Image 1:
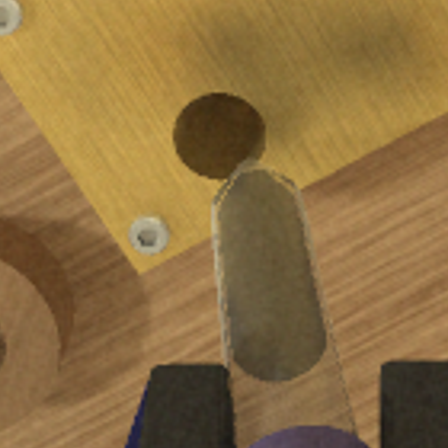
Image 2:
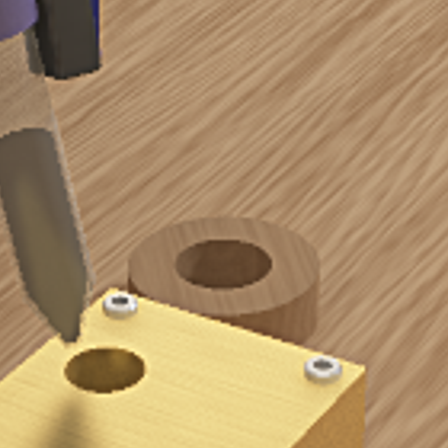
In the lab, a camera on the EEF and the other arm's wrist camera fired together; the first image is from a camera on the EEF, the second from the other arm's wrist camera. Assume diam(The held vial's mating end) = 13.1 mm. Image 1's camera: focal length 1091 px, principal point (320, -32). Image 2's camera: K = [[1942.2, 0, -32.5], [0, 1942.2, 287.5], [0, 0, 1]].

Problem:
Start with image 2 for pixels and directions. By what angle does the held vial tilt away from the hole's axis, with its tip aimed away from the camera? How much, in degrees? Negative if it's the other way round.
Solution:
-2

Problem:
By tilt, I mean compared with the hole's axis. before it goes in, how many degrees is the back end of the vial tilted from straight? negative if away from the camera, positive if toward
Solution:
-2°

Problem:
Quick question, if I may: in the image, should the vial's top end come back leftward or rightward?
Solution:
It should come back 10° rightward.

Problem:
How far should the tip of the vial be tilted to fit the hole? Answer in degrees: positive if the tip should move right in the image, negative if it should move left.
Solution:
-10°

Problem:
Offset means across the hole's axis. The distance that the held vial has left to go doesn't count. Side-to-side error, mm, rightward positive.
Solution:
-6 mm

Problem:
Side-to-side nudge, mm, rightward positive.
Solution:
6 mm
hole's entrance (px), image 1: (219, 136)
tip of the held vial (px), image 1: (250, 167)
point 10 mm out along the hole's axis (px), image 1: (214, 164)
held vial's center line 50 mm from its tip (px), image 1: (289, 410)
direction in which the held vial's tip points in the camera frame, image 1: [-0.14, -0.34, 0.93]
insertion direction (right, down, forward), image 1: [-0.01, -0.25, 0.97]
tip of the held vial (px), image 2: (71, 343)
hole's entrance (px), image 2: (105, 369)
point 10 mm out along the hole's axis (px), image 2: (102, 321)
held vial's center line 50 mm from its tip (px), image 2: (5, 85)
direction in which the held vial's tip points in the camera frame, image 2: [0.24, 0.85, 0.48]
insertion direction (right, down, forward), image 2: [0.08, 0.85, 0.52]
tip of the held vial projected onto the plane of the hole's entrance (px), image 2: (73, 371)
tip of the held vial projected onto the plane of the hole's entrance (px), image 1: (252, 151)

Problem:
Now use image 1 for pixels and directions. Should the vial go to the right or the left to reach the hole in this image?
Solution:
The left

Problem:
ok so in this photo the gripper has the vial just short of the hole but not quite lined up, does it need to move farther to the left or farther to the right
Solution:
farther to the left

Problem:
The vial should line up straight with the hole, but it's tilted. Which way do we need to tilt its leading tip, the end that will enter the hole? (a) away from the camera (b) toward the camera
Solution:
a

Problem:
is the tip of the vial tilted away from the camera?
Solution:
no

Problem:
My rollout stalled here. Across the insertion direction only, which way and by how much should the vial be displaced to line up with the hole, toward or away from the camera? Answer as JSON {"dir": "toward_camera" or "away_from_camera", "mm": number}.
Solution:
{"dir": "toward_camera", "mm": 1}

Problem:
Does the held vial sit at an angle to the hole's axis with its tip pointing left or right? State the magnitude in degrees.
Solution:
left, 9 degrees

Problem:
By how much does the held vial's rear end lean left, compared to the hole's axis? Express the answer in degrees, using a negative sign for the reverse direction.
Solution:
-9
